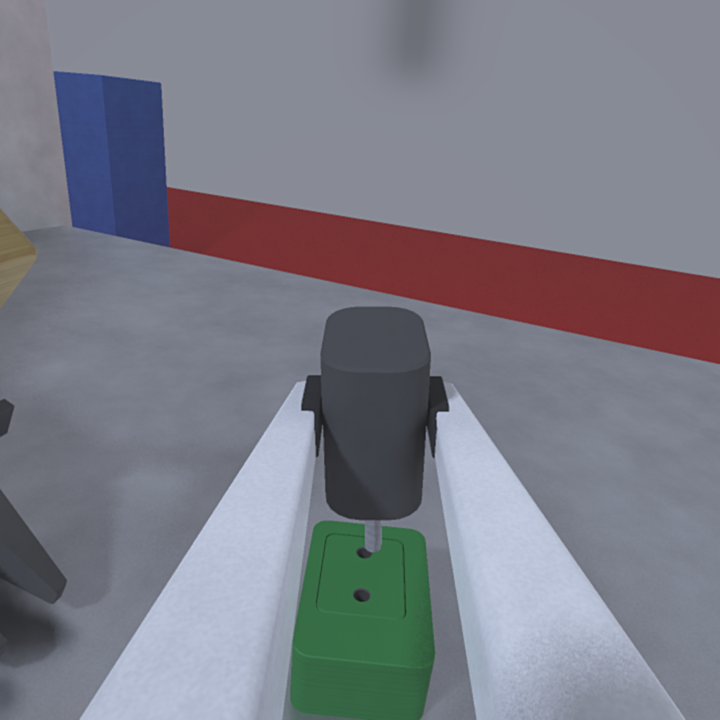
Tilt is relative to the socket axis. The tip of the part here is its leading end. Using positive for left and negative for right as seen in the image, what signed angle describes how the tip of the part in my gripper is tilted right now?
-5°

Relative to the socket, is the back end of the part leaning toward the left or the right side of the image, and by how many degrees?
Toward the left side, 5 degrees

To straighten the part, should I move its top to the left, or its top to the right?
Top to the right

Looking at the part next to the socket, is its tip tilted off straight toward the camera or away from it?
Its tip is tilted off away from the camera.

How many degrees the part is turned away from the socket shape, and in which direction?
2° counterclockwise

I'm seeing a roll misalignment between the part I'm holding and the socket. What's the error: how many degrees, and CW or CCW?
2° CCW

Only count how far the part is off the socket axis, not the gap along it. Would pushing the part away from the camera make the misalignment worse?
No
